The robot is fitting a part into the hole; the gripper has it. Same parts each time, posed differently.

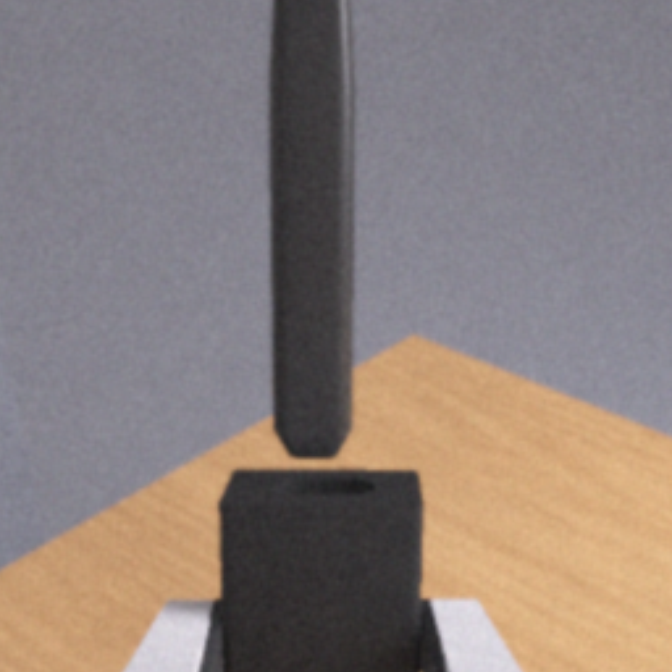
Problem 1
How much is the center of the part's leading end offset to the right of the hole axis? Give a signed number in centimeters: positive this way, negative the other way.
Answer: -0.15

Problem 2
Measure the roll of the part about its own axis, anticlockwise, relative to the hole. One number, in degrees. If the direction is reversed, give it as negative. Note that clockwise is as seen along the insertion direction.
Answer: 0

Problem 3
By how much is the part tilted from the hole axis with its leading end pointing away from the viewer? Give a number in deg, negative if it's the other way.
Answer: 0

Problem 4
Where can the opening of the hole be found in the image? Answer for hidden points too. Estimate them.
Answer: [323, 486]

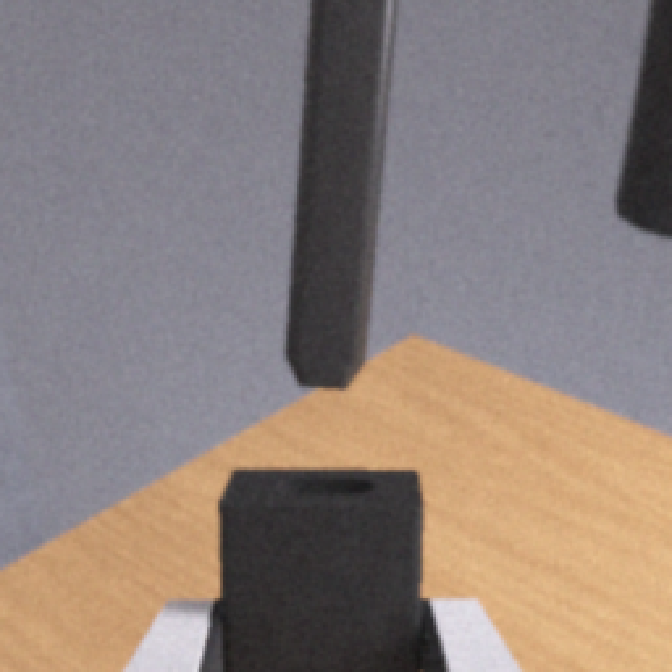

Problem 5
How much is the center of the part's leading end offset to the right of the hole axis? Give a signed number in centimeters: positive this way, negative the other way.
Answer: 0.00

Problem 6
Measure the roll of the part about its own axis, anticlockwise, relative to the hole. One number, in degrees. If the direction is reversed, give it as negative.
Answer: 0

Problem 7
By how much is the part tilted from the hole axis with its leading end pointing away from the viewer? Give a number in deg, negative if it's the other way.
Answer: -3

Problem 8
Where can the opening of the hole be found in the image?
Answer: [323, 486]

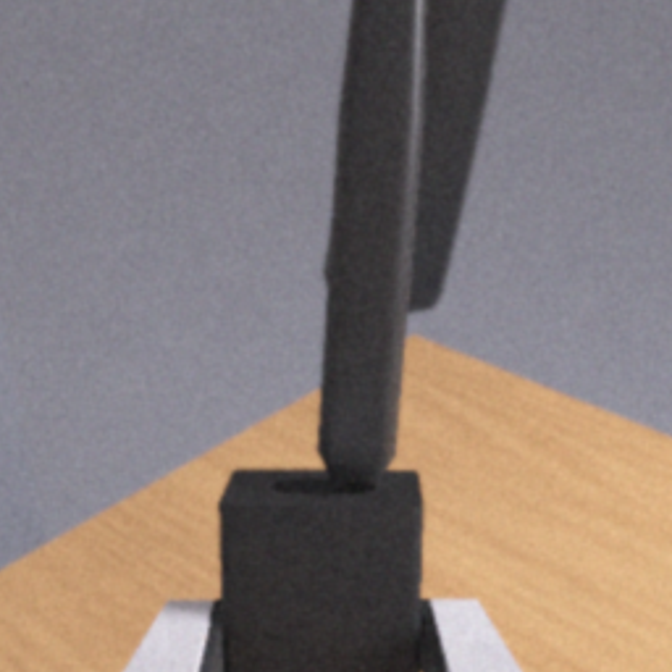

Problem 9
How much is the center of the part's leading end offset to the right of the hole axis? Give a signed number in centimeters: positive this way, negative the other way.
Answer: 0.44

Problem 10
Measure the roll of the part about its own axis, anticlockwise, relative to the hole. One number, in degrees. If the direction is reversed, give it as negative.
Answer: -7

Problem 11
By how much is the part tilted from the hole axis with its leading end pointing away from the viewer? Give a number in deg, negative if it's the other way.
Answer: -2

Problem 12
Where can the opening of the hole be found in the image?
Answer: [323, 486]
